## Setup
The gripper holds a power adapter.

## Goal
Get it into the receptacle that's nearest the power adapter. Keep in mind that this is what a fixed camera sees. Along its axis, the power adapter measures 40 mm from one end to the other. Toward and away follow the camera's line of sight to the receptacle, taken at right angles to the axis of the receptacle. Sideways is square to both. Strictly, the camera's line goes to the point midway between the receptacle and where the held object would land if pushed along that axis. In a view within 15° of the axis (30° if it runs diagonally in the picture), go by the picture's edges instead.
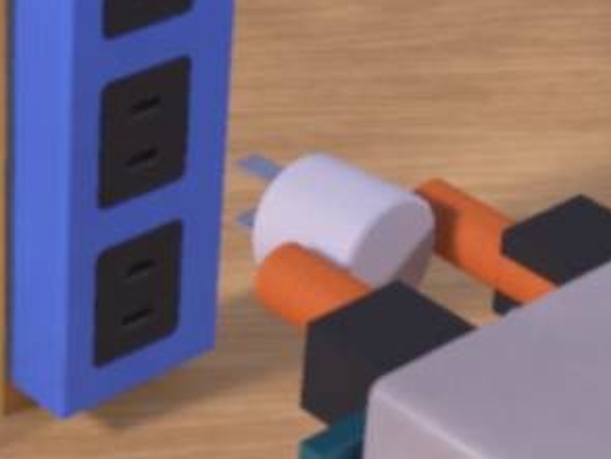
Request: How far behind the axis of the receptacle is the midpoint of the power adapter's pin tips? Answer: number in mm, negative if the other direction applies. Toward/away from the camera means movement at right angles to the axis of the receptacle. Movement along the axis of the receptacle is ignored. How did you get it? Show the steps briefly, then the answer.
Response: Leading end at (242, 188), receptacle at (144, 133)
Gap along the axis ≈ 33.1 mm
Pushed straight in, it lands at (136, 124)
Its miss has a component of 10.8 px toward the viewer
Scale that way ≈ 3.09 px/mm
Offset = 10.8 / 3.09 = 3.5 mm
Answer: -3.5
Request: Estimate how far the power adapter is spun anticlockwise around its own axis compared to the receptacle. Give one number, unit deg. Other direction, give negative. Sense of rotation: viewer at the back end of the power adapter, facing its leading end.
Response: -1
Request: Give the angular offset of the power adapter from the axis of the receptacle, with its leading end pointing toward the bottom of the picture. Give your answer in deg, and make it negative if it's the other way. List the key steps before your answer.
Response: Leading end at (242, 188)
30 mm back along its center line: (352, 241)
If it were straight, that would be at (345, 250)
The difference has a component of 11.0 px toward the top of the picture
At about 5.11 px/mm, that's 11.0 / 5.11 = 2.2 mm
Its back end leans asin(2.2 / 30) = 4° that way, so its leading end points toward the bottom of the picture
Answer: +4
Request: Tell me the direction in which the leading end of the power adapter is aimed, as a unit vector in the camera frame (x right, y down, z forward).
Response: [-0.74, -0.33, 0.59]
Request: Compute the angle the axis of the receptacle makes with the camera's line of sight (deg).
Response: 49°
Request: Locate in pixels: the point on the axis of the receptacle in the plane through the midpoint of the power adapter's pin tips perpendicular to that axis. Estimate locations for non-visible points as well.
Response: (249, 196)
